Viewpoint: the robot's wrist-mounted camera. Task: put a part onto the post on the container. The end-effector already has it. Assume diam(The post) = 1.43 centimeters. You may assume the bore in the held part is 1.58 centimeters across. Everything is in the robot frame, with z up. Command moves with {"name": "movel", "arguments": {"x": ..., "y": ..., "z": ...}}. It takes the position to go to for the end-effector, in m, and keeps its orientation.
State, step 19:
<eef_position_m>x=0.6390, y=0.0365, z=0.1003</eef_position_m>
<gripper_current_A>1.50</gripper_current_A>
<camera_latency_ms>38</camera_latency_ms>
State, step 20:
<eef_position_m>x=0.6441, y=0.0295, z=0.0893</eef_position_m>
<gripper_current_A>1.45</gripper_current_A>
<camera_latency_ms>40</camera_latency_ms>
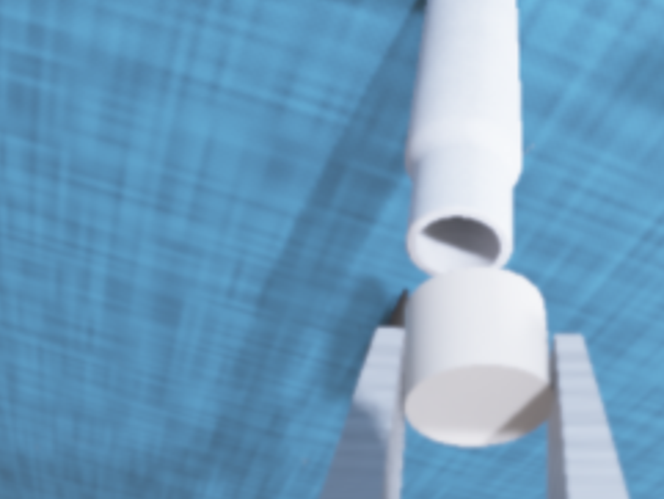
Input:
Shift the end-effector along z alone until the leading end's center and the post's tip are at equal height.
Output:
{"name": "movel", "arguments": {"x": 0.6441, "y": 0.0295, "z": 0.0838}}
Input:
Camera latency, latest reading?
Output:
40 ms
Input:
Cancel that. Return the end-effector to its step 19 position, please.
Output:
{"name": "movel", "arguments": {"x": 0.6390, "y": 0.0365, "z": 0.1003}}
